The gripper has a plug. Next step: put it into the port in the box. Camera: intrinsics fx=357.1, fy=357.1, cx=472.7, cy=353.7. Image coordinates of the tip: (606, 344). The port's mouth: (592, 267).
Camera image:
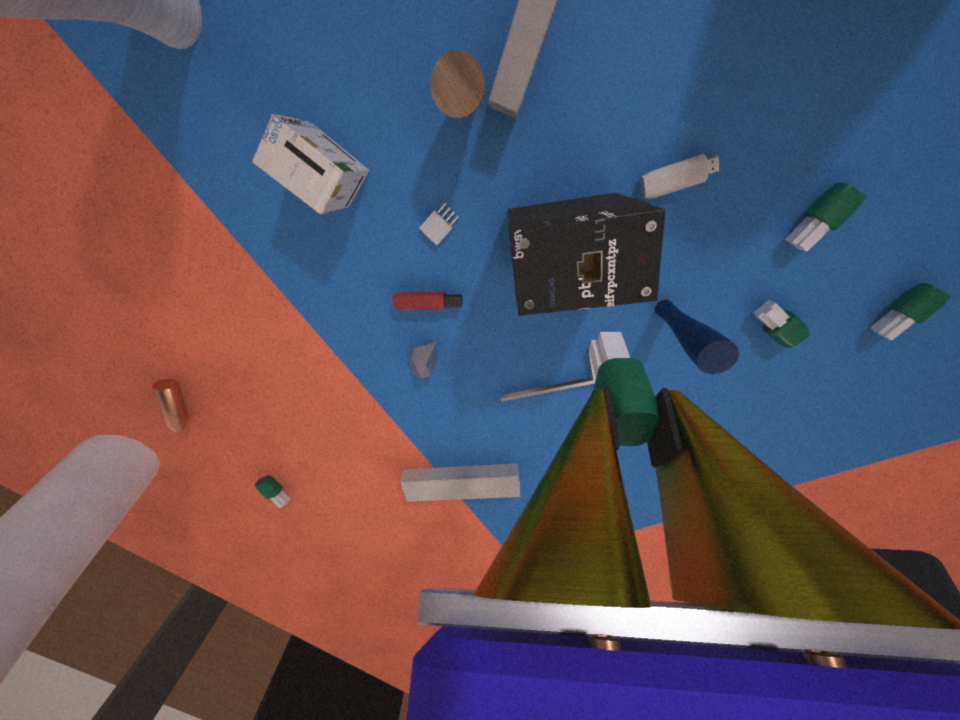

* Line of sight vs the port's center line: 19°
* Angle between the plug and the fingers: 15°
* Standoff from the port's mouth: 46.0 mm
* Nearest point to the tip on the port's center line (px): (622, 304)
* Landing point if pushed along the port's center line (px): (581, 298)
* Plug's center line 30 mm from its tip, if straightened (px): (634, 396)
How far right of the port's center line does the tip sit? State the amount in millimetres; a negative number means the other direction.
-2.5
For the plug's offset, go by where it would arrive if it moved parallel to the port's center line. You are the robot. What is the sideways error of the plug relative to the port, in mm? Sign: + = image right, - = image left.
-2.5 mm
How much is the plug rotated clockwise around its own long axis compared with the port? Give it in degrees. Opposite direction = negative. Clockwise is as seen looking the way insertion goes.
6
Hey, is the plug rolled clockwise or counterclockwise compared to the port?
Clockwise
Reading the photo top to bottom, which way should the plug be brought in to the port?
Toward the top
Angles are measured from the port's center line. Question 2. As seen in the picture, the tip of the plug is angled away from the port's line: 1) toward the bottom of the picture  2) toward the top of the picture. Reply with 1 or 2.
2
